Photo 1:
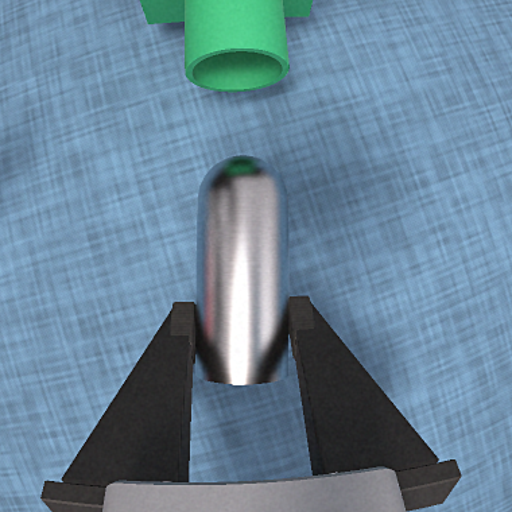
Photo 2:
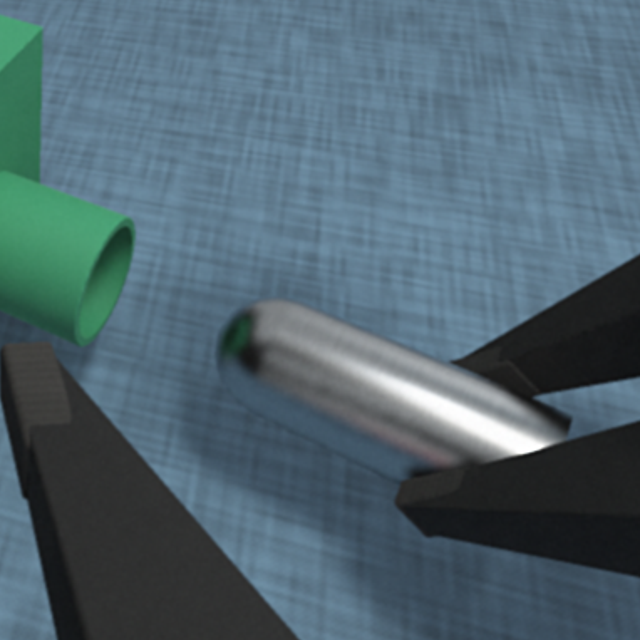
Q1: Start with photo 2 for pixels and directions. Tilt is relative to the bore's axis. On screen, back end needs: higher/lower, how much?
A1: Higher, 2.0°

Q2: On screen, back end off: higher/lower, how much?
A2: Lower, 2.0°

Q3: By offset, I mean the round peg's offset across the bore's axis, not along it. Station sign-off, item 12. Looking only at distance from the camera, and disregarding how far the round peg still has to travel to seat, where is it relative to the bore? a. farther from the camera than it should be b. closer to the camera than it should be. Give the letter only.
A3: a

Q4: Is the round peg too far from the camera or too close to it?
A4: Too far from the camera, by 1.2 mm.

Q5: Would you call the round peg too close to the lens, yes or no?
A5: No

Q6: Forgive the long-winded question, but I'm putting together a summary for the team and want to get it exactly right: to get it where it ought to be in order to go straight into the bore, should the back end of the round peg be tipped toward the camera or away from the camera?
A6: Away

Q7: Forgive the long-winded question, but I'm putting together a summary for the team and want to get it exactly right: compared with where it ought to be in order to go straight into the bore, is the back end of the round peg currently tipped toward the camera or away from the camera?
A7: Toward
